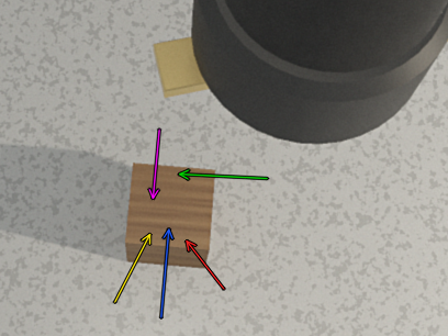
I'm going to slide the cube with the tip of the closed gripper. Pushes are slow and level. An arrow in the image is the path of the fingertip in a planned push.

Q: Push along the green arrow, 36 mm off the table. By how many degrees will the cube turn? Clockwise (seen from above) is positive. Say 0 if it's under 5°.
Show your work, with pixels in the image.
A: The push goes from (267, 178) to (179, 174).
In the image, it goes mostly left.
The center of mass is at (169, 217). Projected to the push's height, it's at (170, 210).
The push's line passes above the center of mass.
Pushing left, above the center of mass, turns it counterclockwise.
Answer: -38
